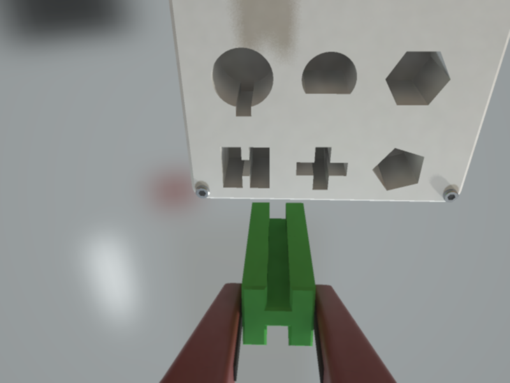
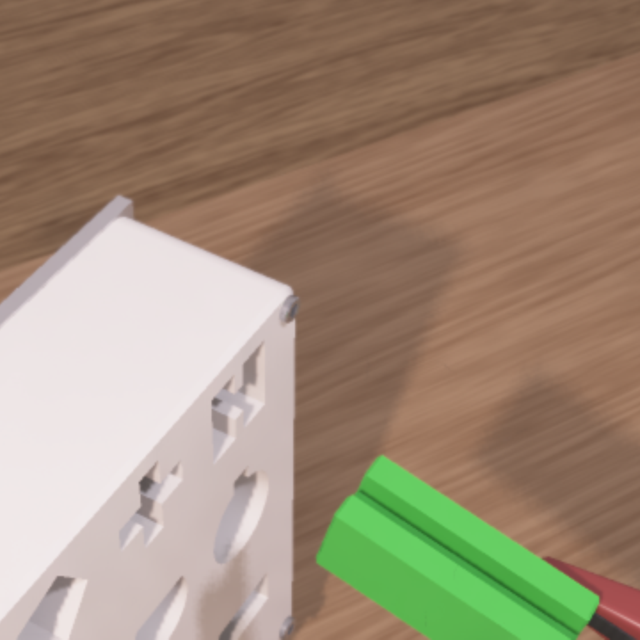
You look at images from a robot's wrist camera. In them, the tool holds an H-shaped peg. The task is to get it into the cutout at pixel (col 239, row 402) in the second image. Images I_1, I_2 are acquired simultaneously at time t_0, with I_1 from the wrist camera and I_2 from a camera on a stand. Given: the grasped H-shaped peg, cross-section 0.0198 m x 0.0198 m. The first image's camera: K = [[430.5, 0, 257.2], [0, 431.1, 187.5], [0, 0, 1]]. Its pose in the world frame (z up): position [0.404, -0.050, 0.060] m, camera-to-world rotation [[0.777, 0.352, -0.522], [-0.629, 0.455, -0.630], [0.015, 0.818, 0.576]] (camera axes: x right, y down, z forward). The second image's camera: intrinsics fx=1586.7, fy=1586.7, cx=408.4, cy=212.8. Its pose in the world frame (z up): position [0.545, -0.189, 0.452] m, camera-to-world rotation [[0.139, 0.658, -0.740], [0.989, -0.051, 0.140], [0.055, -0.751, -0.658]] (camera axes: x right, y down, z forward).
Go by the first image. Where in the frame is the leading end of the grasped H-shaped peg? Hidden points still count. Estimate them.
(277, 224)
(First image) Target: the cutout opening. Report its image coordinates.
(245, 168)
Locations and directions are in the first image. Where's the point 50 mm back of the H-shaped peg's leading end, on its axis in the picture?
(277, 301)
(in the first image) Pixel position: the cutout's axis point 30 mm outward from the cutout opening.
(240, 207)
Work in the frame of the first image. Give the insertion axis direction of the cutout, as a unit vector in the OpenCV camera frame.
[0.05, -0.58, 0.82]
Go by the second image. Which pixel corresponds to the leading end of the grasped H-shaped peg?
(346, 507)
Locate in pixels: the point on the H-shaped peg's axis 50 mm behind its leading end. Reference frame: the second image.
(538, 634)
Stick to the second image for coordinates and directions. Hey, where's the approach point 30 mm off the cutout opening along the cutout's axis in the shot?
(348, 452)
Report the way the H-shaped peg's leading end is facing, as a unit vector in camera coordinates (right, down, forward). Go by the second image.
[-0.84, -0.52, 0.17]
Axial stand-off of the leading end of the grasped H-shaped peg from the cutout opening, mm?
38 mm
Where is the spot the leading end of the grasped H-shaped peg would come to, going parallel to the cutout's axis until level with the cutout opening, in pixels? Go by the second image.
(202, 439)
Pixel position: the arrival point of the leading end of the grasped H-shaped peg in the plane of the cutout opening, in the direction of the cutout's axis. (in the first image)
(278, 172)
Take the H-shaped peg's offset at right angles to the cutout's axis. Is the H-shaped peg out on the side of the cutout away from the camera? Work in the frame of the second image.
No
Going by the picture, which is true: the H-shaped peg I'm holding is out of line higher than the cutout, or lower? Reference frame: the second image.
lower
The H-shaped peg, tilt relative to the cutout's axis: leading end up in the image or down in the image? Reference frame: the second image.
Up
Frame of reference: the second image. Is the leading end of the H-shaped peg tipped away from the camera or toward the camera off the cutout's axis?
Toward
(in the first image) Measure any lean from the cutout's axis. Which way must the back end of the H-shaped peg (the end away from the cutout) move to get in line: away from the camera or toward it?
Away from the camera
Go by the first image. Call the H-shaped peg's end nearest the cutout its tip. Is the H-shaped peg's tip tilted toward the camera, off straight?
No.
